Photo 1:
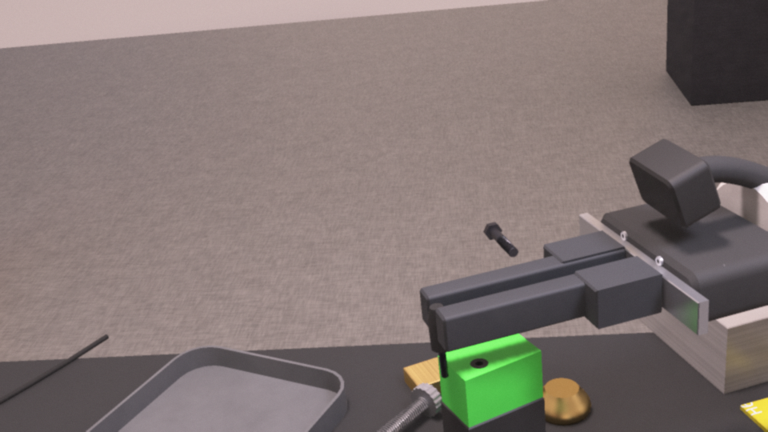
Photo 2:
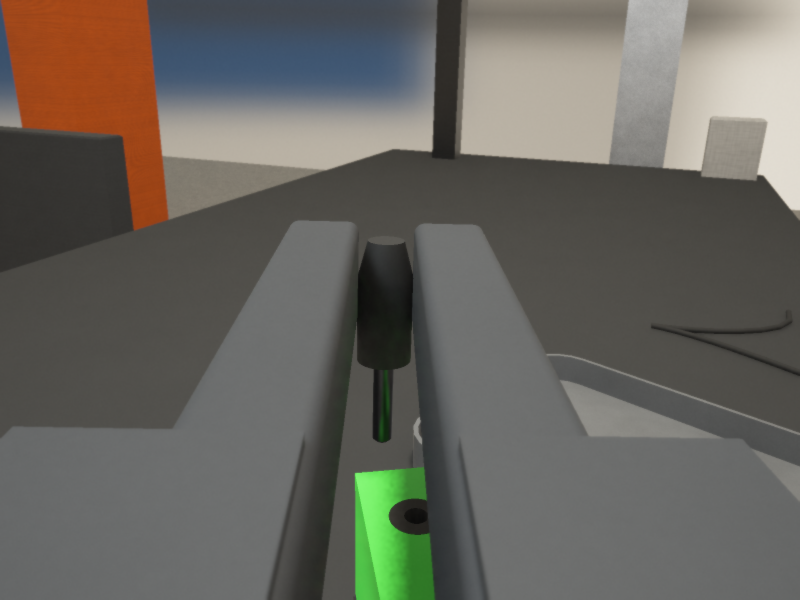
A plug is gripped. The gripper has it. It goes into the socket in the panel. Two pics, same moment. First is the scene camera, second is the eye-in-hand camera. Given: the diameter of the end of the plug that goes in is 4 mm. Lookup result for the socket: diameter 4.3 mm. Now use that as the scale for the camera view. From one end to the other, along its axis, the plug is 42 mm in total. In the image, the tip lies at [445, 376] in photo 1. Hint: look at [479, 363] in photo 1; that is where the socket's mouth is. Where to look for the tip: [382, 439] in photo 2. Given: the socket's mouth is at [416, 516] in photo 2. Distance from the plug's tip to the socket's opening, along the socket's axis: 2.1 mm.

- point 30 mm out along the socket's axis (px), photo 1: [475, 314]
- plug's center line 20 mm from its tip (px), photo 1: [441, 343]
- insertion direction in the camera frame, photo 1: [0.10, 0.91, 0.41]
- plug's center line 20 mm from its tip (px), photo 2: [384, 349]
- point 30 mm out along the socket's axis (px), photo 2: [421, 361]
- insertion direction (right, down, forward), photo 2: [-0.02, 0.94, 0.34]
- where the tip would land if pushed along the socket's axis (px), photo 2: [381, 448]
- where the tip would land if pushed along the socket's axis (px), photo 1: [445, 380]
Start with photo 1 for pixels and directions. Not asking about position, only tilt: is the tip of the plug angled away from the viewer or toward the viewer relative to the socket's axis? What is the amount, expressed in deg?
0 deg
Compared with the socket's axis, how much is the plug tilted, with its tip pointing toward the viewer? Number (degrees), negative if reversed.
0
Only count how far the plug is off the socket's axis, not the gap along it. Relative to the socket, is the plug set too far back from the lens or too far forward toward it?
Too far forward toward the lens, 13.0 mm.
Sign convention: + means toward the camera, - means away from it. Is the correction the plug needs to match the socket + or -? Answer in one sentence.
The correction is -.
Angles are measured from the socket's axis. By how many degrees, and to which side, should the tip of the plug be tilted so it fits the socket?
2° to the left
